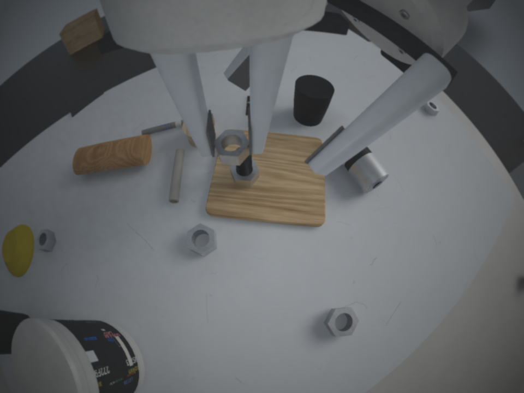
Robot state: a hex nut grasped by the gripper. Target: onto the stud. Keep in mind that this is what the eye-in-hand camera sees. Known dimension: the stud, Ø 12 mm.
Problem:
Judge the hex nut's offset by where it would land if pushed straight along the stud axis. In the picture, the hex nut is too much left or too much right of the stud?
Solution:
Too much left

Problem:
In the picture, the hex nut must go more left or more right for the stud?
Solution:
More right

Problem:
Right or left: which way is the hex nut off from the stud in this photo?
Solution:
It's off to the left.

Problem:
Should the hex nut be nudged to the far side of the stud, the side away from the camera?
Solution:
Yes

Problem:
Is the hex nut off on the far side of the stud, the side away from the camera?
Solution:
No
